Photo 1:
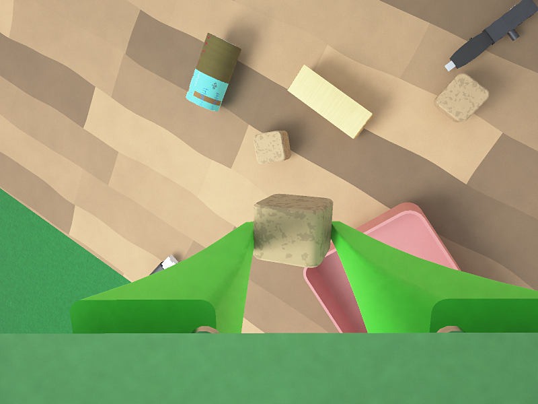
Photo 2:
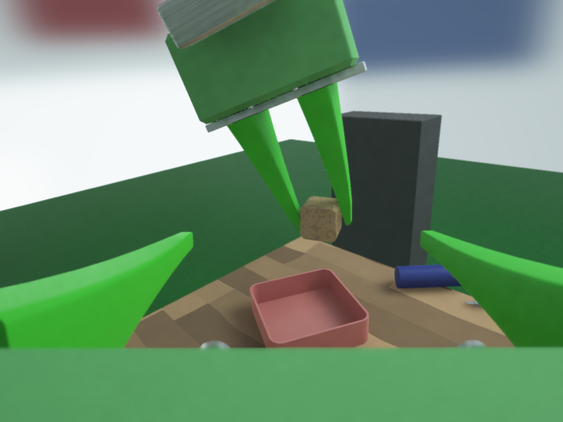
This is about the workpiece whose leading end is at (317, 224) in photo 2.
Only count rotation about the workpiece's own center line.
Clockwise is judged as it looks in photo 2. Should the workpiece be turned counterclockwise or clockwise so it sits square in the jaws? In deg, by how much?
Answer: counterclockwise, 20°
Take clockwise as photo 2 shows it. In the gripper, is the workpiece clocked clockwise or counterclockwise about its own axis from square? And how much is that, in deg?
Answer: clockwise, 20°
